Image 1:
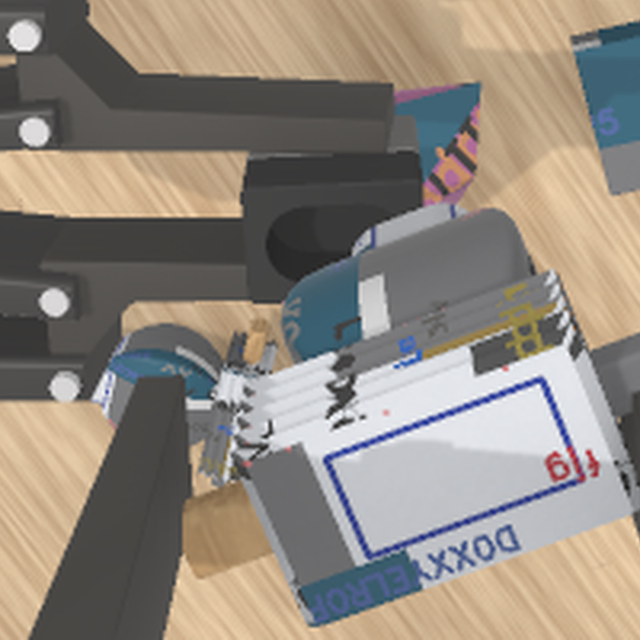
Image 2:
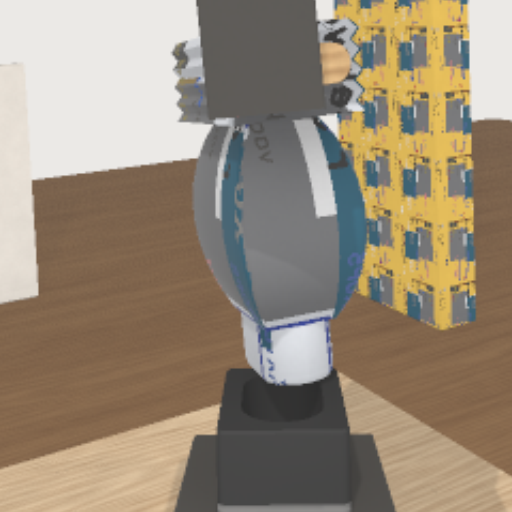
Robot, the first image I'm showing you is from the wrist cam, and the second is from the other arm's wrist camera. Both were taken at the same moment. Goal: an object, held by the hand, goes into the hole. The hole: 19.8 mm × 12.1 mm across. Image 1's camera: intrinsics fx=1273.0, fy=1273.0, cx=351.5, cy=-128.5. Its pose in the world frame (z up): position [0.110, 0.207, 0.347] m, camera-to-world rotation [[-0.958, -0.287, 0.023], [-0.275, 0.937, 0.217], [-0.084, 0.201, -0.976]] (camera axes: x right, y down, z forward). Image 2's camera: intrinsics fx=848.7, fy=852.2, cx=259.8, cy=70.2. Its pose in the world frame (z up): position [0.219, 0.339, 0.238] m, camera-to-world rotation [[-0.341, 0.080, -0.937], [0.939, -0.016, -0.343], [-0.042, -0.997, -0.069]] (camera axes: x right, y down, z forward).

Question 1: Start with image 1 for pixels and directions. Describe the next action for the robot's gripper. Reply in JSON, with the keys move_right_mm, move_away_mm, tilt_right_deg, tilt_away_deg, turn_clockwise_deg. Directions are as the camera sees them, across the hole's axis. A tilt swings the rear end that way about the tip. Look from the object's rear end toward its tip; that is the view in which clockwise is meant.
{"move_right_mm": -11.7, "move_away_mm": -1.0, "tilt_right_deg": 0, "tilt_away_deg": 5, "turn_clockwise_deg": 19}
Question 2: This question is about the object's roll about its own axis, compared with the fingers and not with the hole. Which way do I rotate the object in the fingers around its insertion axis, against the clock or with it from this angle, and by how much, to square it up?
With the clock, 19°
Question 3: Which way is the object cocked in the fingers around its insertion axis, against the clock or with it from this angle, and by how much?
Against the clock, 19°
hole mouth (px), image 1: (335, 244)
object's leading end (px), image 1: (417, 250)
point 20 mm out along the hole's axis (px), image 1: (333, 323)
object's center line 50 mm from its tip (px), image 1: (436, 459)
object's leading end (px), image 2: (288, 365)
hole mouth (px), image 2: (282, 395)
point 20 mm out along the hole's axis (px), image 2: (279, 262)
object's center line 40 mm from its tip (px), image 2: (264, 122)
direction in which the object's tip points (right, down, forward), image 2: [0.10, 0.99, -0.01]
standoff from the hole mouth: 1 mm
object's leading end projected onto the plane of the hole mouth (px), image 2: (288, 369)
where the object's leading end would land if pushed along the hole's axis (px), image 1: (417, 247)
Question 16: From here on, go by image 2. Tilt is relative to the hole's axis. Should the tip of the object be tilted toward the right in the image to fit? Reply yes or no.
no
